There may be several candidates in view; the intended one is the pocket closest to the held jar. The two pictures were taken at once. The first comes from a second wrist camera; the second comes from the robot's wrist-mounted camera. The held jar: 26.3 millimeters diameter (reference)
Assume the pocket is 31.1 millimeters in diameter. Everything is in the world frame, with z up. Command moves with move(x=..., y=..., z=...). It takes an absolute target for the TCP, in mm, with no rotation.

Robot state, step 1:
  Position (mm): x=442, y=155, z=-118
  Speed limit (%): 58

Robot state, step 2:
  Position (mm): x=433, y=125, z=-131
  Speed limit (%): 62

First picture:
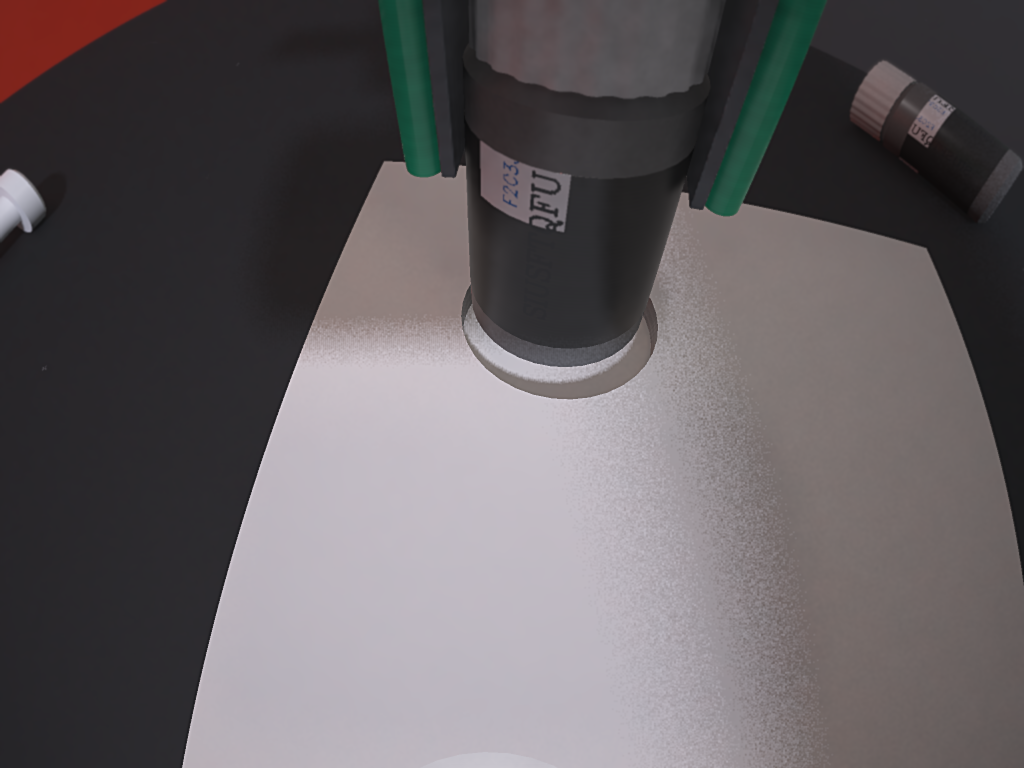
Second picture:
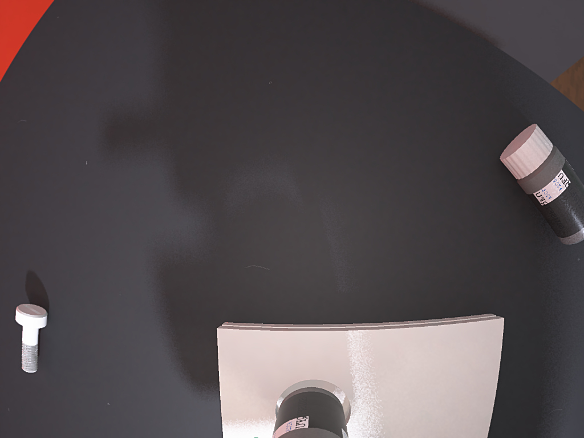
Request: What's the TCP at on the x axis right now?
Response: 433
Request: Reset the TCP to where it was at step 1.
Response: move(x=442, y=155, z=-118)
